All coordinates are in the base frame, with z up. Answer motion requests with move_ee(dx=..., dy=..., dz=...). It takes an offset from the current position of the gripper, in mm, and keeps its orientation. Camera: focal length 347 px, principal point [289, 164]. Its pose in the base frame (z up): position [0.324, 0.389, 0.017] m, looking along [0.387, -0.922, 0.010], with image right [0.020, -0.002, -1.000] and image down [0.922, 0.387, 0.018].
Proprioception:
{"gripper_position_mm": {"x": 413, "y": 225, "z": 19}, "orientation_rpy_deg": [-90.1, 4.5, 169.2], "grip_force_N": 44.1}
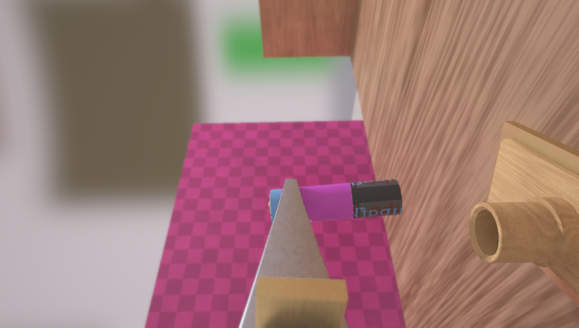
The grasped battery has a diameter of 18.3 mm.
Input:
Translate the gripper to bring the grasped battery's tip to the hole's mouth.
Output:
move_ee(dx=4, dy=27, dz=-31)
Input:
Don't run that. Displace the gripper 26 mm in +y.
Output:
move_ee(dx=0, dy=26, dz=0)
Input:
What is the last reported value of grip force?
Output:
44.1 N
